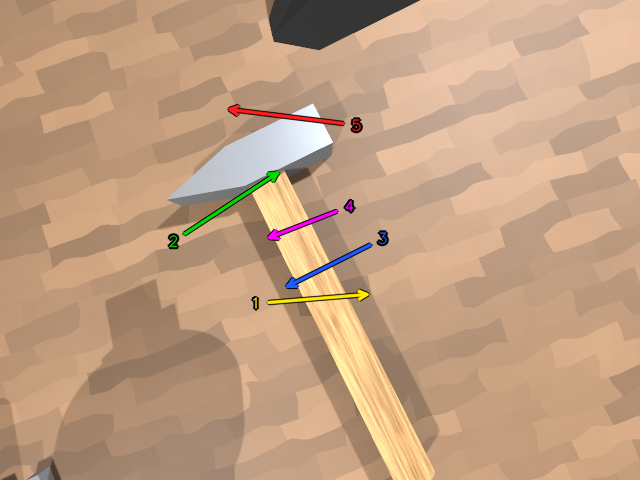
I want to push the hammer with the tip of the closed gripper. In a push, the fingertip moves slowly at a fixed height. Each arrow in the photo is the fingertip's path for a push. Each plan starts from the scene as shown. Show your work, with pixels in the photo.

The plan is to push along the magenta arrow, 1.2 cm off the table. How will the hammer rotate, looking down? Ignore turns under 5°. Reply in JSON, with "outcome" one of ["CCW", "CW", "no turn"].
Center of mass: (272, 178)
Path: (336, 211) to (269, 237)
Looking along the push, its line passes 3.9 cm left of the center of mass.
Pushing on the left turns it clockwise.
Answer: {"outcome": "CW"}

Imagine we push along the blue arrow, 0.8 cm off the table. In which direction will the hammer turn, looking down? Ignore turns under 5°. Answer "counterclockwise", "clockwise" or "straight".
Center of mass: (272, 178)
Path: (370, 244) to (287, 286)
Looking along the push, its line passes 7.4 cm left of the center of mass.
Pushing on the left turns it clockwise.
Answer: clockwise
